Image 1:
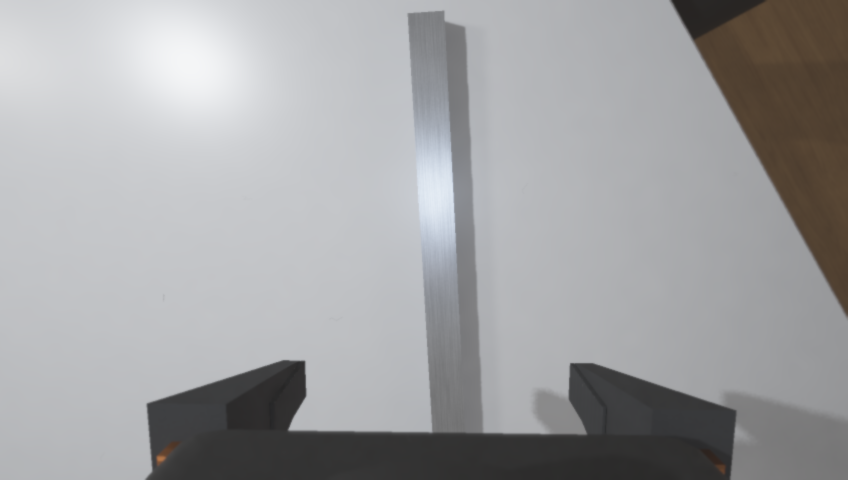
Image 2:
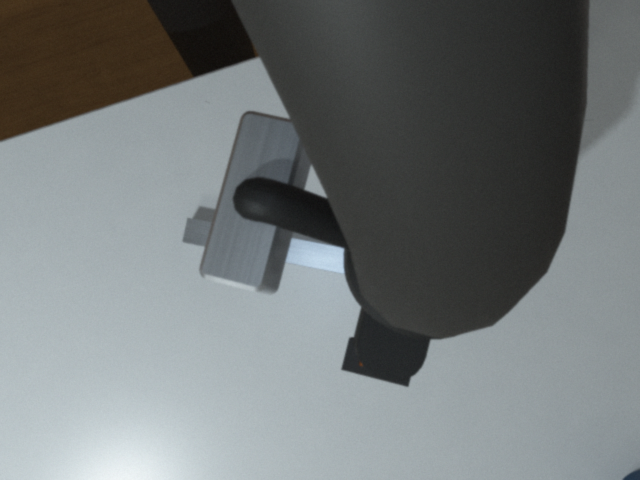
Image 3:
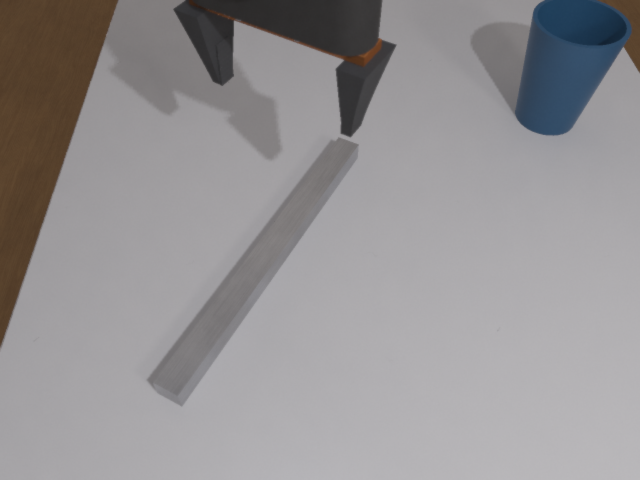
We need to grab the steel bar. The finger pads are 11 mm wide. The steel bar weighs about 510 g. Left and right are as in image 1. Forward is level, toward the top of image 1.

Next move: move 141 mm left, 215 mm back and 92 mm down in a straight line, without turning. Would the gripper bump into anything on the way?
Yes
